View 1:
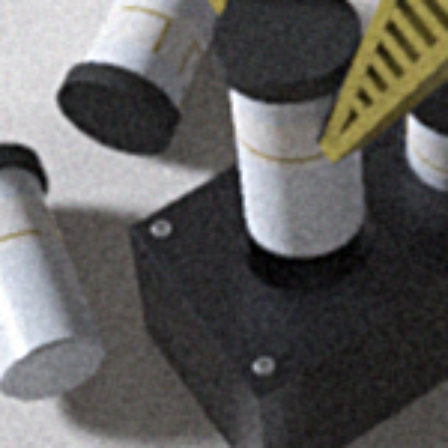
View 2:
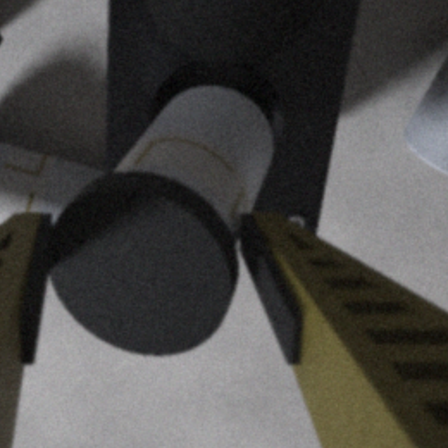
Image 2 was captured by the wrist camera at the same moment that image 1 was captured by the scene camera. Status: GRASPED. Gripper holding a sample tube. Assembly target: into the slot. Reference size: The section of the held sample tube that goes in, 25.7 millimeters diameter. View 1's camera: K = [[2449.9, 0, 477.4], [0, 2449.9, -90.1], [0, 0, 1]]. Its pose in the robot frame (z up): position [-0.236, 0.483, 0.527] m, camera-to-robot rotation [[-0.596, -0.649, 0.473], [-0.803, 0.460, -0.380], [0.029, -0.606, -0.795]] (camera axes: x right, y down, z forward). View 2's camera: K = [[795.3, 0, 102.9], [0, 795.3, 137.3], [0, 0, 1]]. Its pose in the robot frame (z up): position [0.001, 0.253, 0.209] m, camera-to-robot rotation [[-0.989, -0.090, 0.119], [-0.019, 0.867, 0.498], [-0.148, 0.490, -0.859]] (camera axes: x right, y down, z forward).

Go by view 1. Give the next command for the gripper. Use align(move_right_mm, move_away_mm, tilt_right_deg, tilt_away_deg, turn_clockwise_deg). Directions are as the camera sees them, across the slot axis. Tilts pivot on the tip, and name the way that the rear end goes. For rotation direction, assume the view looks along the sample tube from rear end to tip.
align(0.1, 0.1, 2, -13, 0)
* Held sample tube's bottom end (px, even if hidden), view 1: (305, 215)
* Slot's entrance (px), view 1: (307, 235)
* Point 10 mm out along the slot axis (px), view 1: (306, 213)
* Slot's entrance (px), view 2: (215, 119)
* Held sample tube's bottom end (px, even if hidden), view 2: (214, 140)
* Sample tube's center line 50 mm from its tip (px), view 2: (145, 258)
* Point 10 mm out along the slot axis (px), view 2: (214, 141)
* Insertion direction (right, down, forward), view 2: [0.15, -0.49, 0.86]
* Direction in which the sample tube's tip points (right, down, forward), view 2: [0.35, -0.38, 0.85]
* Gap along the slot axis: 0.0092 m
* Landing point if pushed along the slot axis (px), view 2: (215, 120)
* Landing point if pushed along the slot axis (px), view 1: (307, 236)
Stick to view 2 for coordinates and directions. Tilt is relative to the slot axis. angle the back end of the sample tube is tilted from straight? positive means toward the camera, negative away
+5.5°
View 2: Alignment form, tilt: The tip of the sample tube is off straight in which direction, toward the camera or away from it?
The tip is off straight by 5.5° away from the camera.
